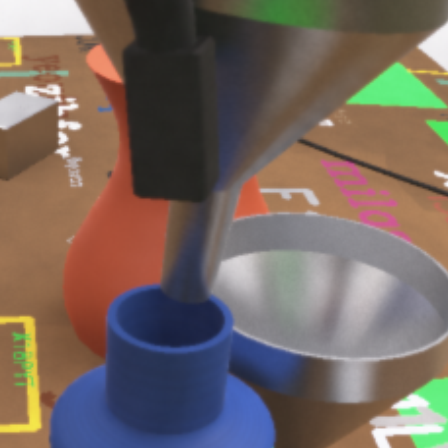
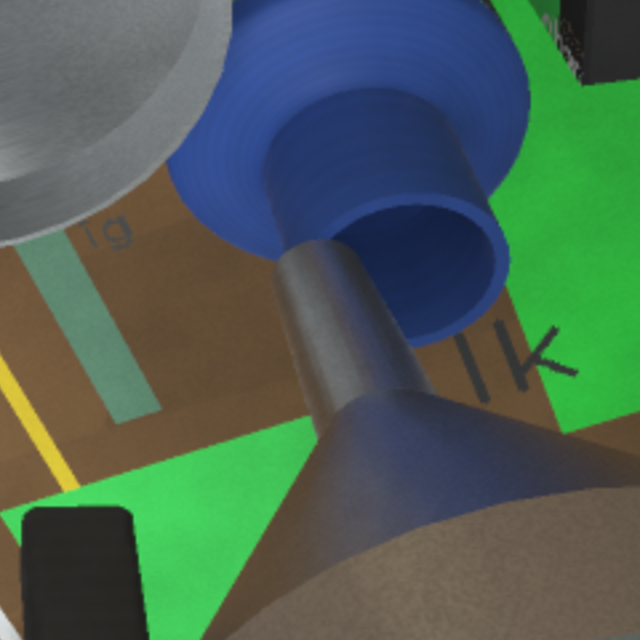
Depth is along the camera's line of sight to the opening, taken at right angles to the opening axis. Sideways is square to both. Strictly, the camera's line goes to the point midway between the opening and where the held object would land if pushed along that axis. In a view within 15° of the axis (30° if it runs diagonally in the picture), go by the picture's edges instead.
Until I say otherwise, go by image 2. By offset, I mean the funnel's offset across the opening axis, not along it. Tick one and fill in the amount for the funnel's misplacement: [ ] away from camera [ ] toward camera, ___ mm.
Toward camera, 3.6 mm
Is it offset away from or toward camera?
Toward
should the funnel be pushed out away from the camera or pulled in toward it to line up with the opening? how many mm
pushed out away from the camera, 3.6 mm
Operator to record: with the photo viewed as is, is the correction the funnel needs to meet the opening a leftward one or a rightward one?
Rightward
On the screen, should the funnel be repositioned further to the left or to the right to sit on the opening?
It should be repositioned further to the right.
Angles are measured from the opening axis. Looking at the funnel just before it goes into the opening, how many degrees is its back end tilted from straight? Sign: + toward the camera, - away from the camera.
+5°
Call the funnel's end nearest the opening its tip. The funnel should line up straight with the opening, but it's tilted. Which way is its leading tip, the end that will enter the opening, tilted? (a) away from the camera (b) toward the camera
a
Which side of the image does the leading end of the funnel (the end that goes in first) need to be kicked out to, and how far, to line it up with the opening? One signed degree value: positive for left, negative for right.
-4°
